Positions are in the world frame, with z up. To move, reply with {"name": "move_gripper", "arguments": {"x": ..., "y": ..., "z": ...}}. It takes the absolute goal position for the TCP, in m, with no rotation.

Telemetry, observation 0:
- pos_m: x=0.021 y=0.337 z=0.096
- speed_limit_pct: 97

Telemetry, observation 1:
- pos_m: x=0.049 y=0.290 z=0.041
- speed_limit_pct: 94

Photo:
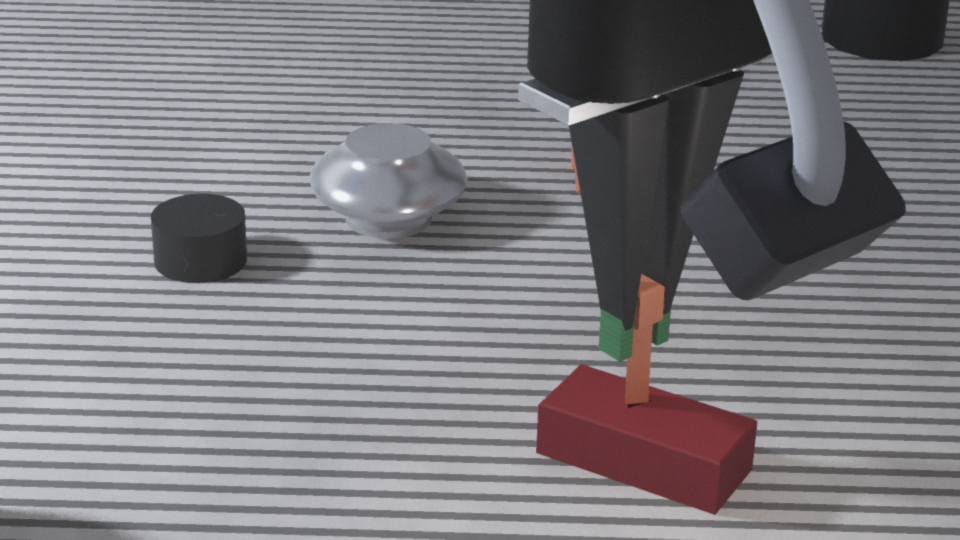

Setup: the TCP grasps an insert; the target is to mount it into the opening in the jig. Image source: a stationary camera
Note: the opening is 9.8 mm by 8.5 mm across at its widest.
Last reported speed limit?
94%

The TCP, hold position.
{"name": "move_gripper", "arguments": {"x": 0.049, "y": 0.290, "z": 0.041}}

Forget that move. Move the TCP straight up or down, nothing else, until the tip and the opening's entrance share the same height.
{"name": "move_gripper", "arguments": {"x": 0.049, "y": 0.290, "z": 0.041}}
